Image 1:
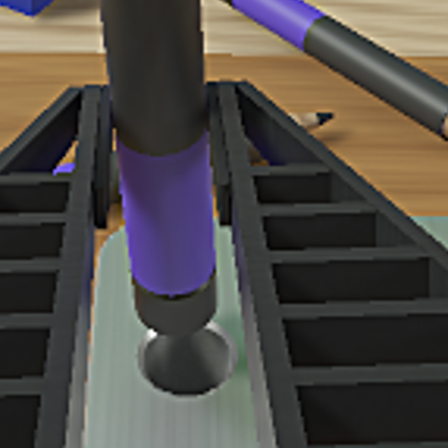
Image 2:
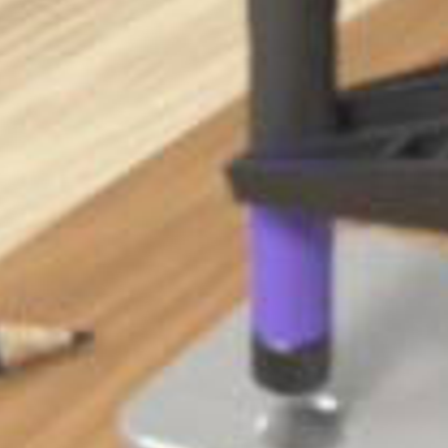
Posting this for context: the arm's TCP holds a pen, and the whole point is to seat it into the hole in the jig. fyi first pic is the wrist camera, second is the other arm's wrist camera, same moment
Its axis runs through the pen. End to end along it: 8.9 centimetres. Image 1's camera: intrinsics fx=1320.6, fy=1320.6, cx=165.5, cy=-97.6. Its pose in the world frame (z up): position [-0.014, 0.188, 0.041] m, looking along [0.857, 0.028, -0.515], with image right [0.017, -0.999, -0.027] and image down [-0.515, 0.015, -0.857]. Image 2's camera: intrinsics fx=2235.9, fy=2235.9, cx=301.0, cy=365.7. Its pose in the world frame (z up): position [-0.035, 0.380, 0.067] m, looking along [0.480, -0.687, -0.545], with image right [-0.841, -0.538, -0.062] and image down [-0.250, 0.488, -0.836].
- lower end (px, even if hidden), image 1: (176, 305)
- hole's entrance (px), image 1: (187, 355)
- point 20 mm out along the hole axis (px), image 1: (184, 238)
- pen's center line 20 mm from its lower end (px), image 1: (167, 196)
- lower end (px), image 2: (291, 376)
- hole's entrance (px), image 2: (306, 426)
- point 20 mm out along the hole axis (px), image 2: (295, 289)
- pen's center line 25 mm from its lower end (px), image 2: (292, 207)
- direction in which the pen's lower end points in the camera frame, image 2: [-0.01, 0.79, 0.61]
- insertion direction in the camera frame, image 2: [0.06, 0.84, 0.55]
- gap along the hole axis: 7.8 mm
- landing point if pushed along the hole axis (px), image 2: (295, 429)
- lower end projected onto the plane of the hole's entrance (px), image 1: (178, 349)

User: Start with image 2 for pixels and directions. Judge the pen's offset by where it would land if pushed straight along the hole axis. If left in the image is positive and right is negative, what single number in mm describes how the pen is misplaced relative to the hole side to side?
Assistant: +1.4 mm

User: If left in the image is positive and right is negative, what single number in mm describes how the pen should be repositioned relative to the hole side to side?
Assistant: -1.4 mm

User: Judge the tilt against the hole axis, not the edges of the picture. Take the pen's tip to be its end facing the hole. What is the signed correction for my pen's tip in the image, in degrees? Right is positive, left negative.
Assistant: 4°

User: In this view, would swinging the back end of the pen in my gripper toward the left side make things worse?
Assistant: No

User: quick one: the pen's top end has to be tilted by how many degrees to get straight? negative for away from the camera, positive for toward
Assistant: -5°

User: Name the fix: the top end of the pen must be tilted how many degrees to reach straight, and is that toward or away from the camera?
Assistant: 5 degrees away from the camera
